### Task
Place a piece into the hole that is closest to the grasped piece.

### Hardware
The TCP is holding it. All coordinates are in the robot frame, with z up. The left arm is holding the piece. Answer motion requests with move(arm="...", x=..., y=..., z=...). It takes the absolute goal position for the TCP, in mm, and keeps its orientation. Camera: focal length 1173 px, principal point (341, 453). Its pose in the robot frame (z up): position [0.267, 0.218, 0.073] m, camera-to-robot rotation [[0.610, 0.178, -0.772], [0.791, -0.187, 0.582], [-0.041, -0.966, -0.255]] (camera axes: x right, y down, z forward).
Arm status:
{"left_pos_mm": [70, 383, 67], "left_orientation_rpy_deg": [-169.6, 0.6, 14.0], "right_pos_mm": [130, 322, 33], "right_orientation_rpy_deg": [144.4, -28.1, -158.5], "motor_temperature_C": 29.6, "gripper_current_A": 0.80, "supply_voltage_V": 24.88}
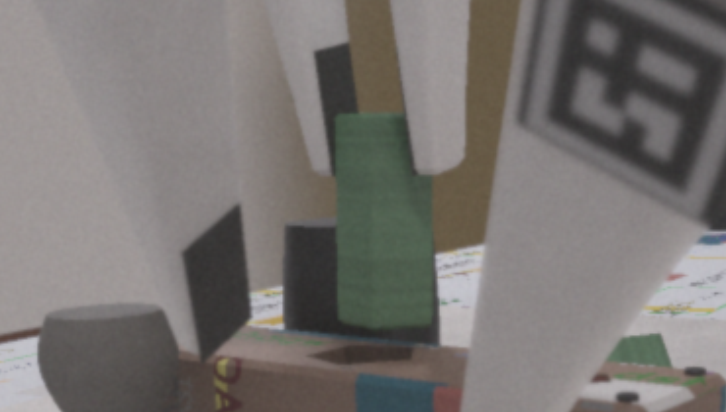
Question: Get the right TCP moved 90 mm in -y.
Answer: move(arm="right", x=130, y=232, z=33)
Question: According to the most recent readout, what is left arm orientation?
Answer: [-169.6, 0.6, 14.0]
